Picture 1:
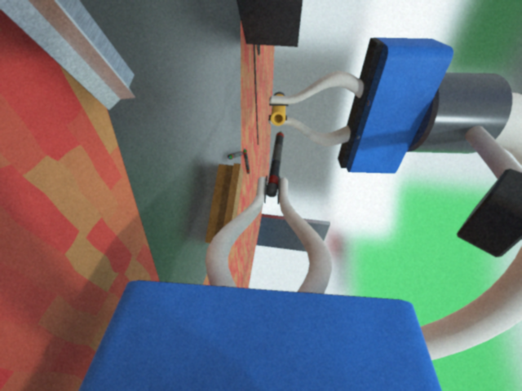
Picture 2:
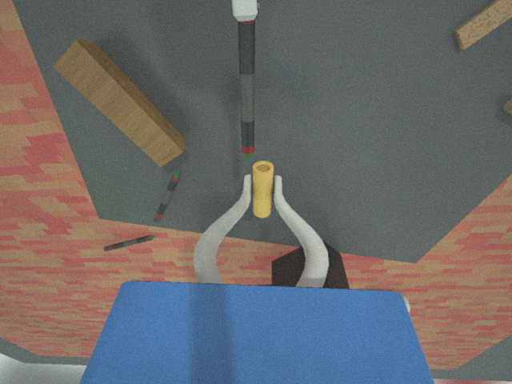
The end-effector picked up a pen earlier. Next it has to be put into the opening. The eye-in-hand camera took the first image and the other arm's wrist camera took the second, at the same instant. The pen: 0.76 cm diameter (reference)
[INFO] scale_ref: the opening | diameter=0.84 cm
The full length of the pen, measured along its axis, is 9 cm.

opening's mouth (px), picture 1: [278, 119]
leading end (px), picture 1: [280, 131]
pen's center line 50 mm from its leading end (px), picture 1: [276, 161]
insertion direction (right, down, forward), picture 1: [0.07, -0.68, 0.73]
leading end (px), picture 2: [248, 163]
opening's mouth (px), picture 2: [263, 167]
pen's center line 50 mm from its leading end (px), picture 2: [247, 80]
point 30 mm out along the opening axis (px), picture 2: [264, 125]
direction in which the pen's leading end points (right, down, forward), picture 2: [-0.01, 0.75, 0.66]
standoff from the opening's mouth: 5.2 mm
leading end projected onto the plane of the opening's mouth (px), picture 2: [248, 169]
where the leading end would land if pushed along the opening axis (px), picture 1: [280, 128]

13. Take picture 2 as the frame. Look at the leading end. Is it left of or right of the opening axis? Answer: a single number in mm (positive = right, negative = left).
-9.8

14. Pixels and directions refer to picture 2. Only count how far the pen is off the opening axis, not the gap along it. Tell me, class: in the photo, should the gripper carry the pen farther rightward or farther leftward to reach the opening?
It should carry it farther rightward.

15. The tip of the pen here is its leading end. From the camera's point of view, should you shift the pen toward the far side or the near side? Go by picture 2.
The far side

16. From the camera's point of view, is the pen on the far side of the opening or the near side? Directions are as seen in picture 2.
The near side

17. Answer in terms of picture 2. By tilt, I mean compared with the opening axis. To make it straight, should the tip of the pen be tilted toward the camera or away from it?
The tip should be tilted 3° away from the camera.

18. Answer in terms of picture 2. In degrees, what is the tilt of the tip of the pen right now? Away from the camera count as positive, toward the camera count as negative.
-3°
